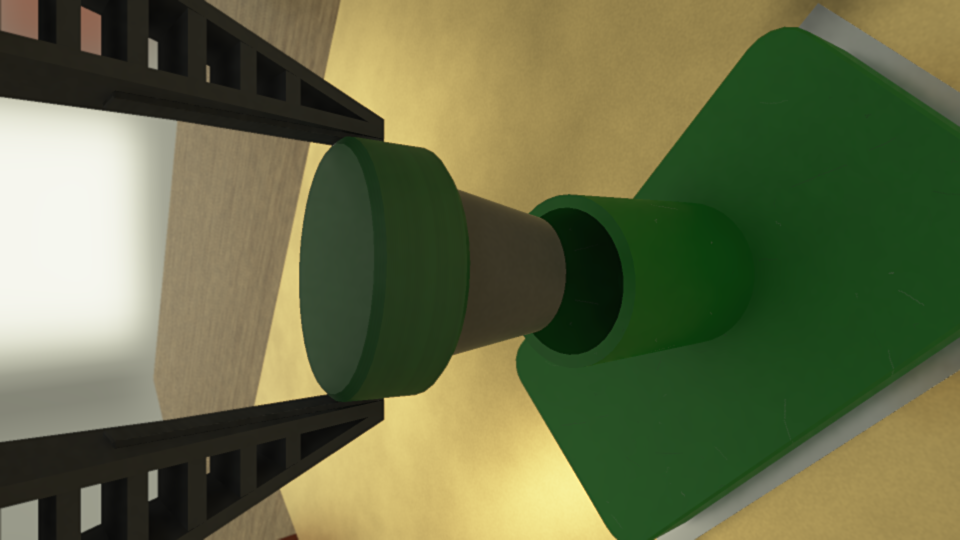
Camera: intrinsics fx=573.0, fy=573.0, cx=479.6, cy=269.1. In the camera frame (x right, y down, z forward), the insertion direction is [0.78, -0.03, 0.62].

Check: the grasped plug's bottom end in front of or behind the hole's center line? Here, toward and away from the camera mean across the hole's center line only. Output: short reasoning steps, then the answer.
Leading end at (528, 274), hole at (563, 281)
Gap along the axis ≈ 10.0 mm
Pushed straight in, it lands at (572, 271)
Its miss has a component of 9.5 px toward the viewer
Scale that way ≈ 4.44 px/mm
Offset = 9.5 / 4.44 = 2.1 mm
Final answer: in front
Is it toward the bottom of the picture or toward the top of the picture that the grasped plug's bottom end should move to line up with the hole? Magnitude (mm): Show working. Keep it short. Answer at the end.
Leading end at (528, 274), hole at (563, 281)
Gap along the axis ≈ 10.0 mm
Pushed straight in, it lands at (572, 271)
Its miss has a component of 8.8 px toward the top of the picture
Scale that way ≈ 6.0 px/mm
Offset = 8.8 / 6.0 = 1.5 mm
Final answer: 1.5 mm down
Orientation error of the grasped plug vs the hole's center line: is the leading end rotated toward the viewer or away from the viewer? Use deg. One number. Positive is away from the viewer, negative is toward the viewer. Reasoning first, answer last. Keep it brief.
Leading end at (528, 274)
30 mm back along its center line: (337, 268)
If it were straight, that would be at (348, 284)
The difference has a component of 12.5 px away from the viewer
At about 3.47 px/mm, that's 12.5 / 3.47 = 3.6 mm
Its back end leans asin(3.6 / 30) = 7° that way, so its leading end points toward the viewer
Final answer: -7
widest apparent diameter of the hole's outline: 147 px
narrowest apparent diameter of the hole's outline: 108 px
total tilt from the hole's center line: 8°
